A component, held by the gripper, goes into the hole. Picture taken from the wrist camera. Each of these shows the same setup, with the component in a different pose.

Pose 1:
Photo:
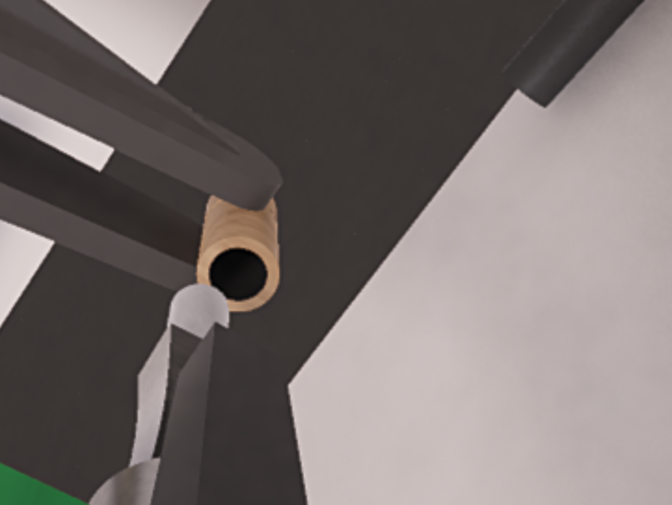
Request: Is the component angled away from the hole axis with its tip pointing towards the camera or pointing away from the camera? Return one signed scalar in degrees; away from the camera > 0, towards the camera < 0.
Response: 2
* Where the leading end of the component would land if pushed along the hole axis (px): [207, 256]
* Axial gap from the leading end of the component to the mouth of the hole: 15.5 mm

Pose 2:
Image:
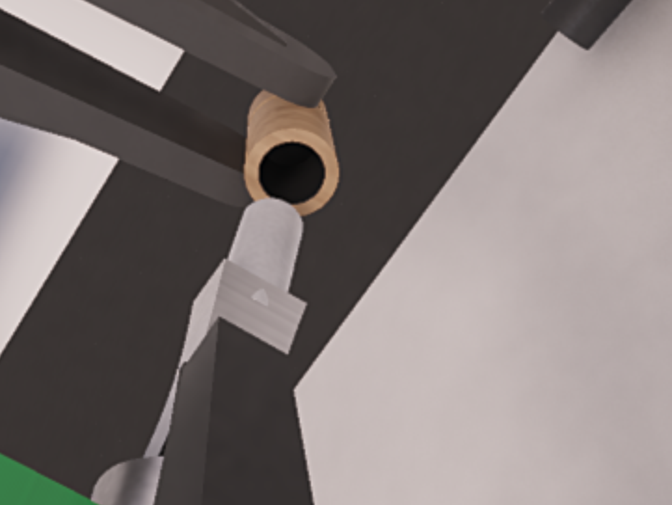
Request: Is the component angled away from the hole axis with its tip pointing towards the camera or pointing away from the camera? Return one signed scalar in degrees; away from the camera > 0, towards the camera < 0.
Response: -13
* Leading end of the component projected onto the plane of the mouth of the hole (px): [272, 200]
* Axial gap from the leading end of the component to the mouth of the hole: 6.8 mm

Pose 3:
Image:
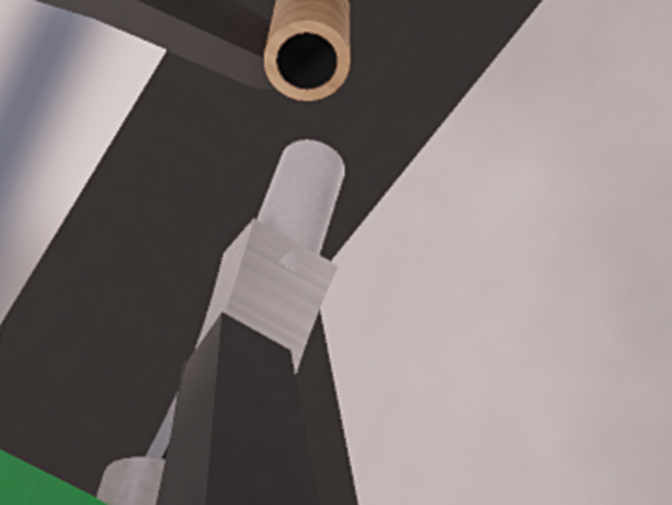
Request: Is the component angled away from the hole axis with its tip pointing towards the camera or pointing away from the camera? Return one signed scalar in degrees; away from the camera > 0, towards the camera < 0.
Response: -18
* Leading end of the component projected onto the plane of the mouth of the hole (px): [319, 75]
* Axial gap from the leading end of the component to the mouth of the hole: 25.1 mm

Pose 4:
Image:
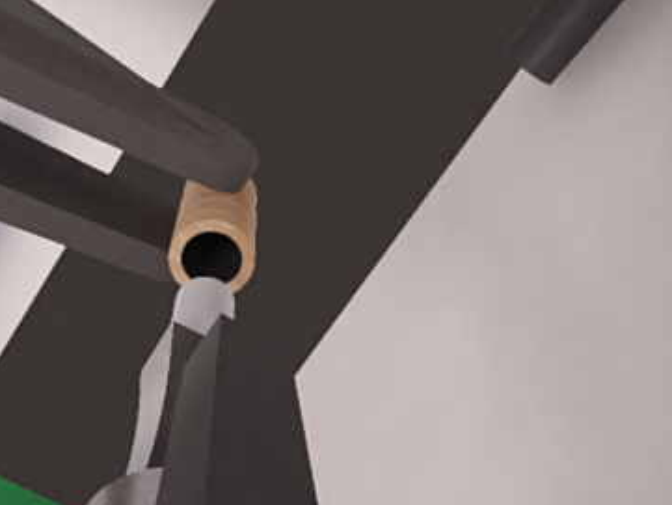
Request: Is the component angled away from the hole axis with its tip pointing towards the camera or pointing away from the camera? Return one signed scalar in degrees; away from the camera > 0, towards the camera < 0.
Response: 0
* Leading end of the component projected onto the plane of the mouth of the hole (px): [211, 260]
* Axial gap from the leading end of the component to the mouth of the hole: 11.6 mm
